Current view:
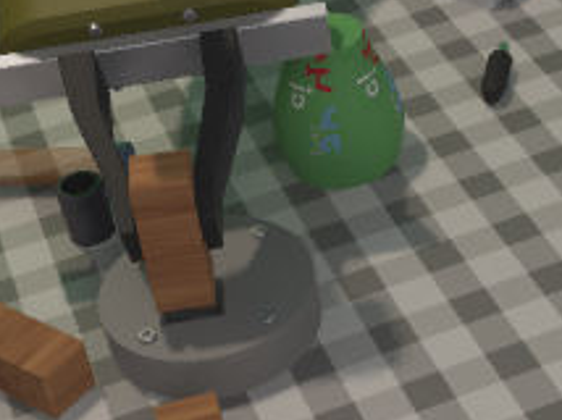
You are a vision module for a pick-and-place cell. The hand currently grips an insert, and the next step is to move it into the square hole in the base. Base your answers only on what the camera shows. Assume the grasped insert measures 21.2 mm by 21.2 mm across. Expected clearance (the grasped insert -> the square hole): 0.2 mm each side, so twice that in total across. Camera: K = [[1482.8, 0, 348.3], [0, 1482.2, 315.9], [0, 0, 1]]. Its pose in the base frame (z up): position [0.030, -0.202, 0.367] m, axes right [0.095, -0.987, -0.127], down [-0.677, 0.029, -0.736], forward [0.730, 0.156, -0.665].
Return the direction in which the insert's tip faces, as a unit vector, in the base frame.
[-0.05, 0.02, -1.00]
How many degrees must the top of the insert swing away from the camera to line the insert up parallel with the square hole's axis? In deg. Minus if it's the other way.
-2
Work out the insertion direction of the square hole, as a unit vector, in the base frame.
[0.00, 0.00, -1.00]
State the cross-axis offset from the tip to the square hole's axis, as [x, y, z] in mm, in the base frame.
[0.4, -1.4, 0.0]
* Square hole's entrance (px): [192, 299]
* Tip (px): [186, 292]
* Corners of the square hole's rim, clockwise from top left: [162, 284], [220, 275], [222, 313], [163, 323]
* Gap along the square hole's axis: 3.6 mm
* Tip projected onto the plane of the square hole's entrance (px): [188, 299]
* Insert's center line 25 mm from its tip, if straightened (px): [172, 239]
